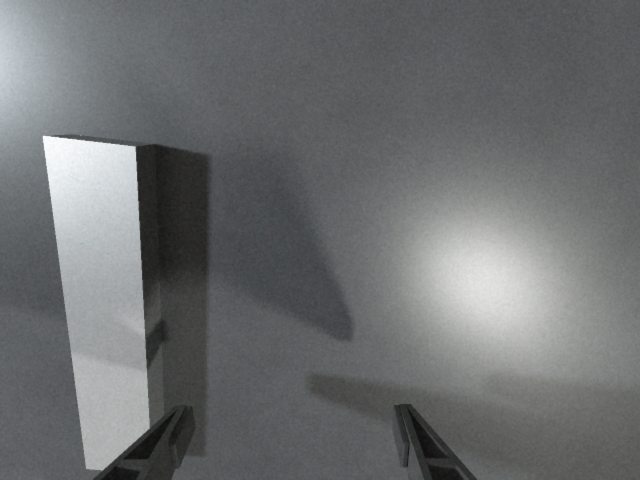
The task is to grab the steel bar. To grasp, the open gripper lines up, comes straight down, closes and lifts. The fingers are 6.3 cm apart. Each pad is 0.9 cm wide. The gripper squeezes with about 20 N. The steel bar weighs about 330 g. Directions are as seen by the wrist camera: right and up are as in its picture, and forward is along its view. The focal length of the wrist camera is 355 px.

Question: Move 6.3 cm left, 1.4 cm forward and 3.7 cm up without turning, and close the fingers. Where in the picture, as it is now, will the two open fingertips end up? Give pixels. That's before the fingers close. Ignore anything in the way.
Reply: (31, 294) and (206, 292)

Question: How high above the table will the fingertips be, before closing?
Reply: 0.4 cm

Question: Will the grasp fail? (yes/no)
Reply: no

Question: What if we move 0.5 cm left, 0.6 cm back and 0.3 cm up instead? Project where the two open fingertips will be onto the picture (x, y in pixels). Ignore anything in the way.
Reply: (172, 417) and (380, 416)

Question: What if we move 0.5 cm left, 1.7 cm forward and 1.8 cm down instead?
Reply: (198, 442) and (369, 441)

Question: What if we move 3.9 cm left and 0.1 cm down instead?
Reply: (72, 418) and (269, 417)
